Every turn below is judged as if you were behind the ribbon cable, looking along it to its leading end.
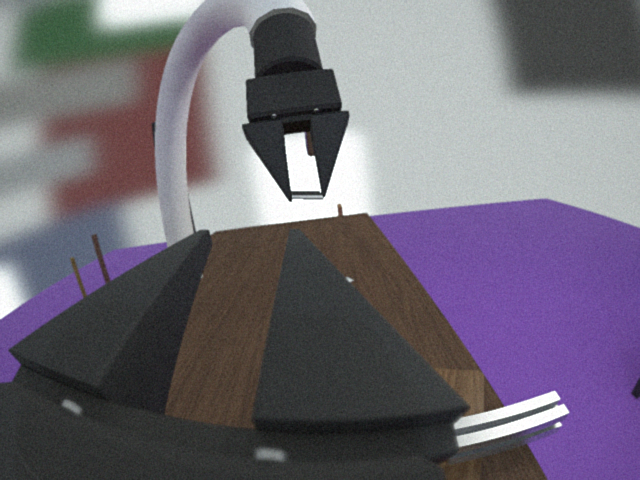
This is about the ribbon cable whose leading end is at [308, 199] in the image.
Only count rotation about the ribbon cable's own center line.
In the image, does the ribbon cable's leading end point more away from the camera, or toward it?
Toward
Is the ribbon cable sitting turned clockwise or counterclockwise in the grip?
Counterclockwise
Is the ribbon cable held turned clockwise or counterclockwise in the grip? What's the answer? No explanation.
Counterclockwise
